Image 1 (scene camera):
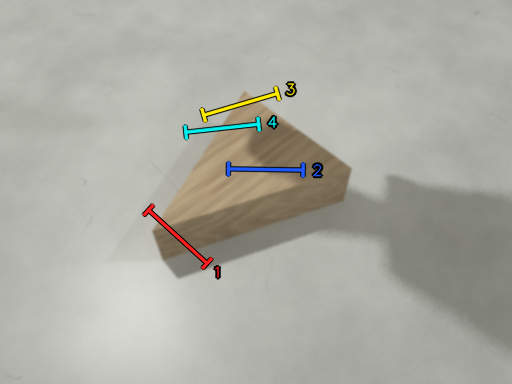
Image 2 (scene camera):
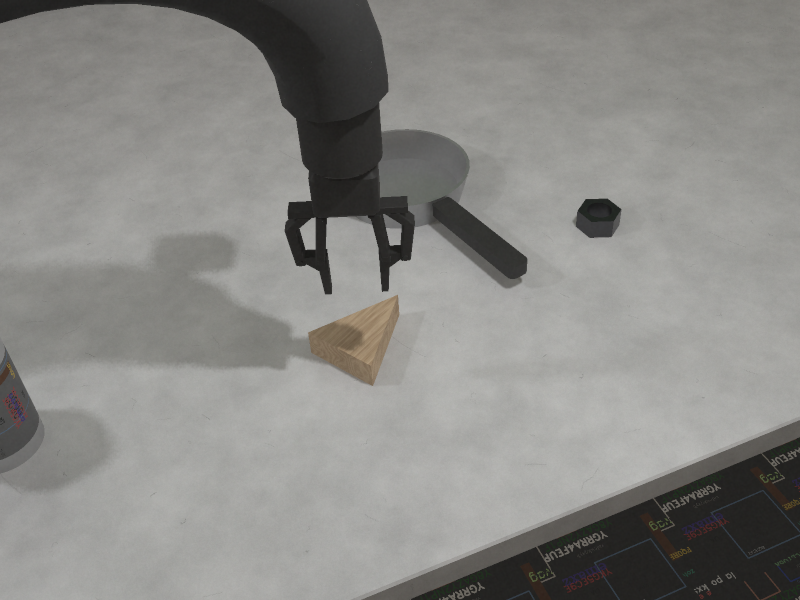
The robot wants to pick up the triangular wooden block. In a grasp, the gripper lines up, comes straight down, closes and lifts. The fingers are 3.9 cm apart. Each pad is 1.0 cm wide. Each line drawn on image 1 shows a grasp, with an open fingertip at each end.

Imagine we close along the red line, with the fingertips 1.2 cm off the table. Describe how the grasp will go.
It's held firmly, and lifts cleanly.

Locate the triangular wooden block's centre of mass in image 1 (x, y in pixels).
[252, 175]
